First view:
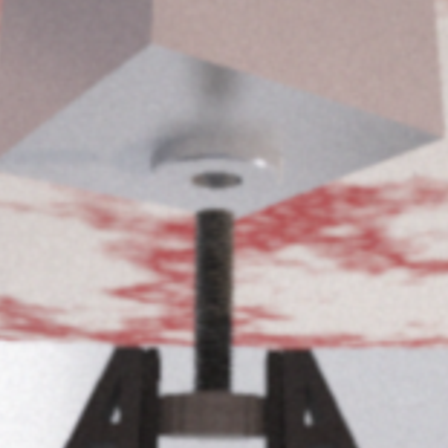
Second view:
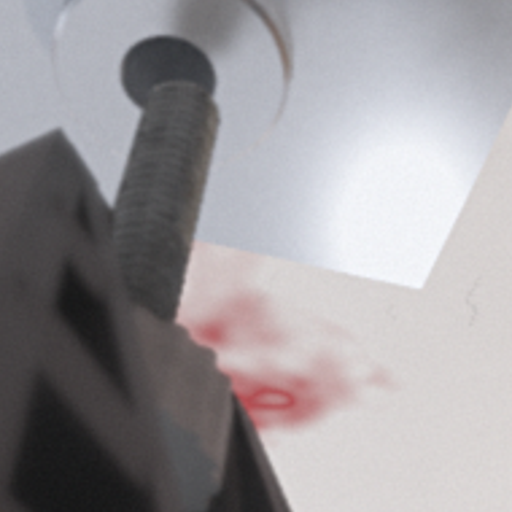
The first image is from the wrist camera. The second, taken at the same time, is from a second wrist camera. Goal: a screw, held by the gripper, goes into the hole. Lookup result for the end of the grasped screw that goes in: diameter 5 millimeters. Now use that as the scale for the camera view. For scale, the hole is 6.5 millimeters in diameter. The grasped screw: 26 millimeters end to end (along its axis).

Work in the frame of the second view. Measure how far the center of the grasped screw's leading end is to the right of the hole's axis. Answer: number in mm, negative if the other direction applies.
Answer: +1
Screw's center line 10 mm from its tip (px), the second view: (153, 222)
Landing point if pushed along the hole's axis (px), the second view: (193, 69)
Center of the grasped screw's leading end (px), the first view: (215, 213)

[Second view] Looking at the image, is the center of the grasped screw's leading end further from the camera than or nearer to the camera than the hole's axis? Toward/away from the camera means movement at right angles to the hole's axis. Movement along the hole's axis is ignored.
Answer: Nearer

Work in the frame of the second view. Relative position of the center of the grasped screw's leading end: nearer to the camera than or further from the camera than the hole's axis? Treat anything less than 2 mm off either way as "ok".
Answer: ok
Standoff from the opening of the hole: 5 mm
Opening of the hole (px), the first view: (216, 180)
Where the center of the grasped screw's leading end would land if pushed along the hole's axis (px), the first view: (215, 175)
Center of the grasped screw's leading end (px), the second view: (181, 113)
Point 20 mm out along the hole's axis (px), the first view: (214, 344)
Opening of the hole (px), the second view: (167, 78)
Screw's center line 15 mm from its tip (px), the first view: (213, 339)
